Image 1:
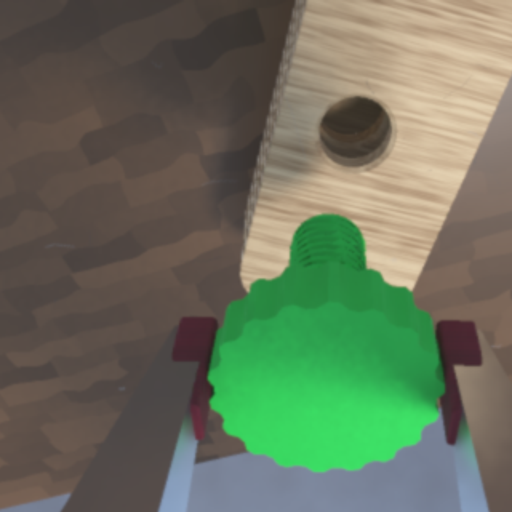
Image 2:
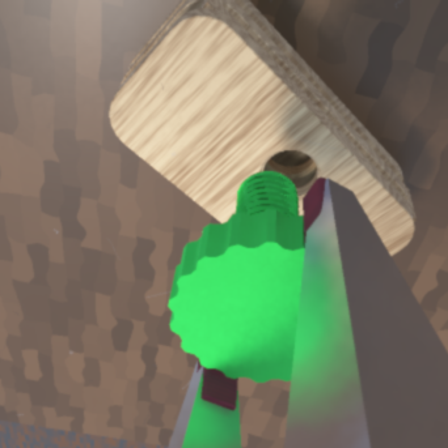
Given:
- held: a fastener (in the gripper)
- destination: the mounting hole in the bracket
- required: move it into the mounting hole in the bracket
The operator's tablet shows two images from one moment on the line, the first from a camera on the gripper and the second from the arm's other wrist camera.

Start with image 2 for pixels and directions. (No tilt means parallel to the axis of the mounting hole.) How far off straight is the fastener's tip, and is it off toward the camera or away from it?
2°, away from the camera
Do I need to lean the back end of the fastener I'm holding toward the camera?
No.
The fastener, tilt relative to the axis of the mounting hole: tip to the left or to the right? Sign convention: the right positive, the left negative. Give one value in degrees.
-1
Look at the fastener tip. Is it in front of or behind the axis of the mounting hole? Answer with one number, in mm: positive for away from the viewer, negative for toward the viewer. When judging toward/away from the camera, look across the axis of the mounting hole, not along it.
-14.8
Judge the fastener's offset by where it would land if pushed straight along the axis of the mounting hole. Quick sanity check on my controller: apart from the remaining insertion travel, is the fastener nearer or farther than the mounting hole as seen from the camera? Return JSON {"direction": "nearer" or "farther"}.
{"direction": "nearer"}
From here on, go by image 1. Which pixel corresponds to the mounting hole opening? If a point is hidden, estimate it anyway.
x=355, y=135
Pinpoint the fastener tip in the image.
x=327, y=244
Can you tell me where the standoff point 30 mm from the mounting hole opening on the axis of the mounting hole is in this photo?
x=363, y=184
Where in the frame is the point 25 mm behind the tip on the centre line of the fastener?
x=326, y=301
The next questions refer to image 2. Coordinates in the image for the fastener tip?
x=267, y=196
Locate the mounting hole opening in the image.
x=290, y=176
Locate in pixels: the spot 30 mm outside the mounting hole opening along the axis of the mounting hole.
x=289, y=223
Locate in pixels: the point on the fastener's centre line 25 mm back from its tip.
x=266, y=243
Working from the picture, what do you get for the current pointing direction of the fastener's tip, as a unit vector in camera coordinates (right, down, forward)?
[0.04, -0.68, 0.73]
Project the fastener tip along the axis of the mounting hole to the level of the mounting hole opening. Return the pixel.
x=271, y=140
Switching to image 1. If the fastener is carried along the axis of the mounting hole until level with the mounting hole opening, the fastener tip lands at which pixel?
x=323, y=180
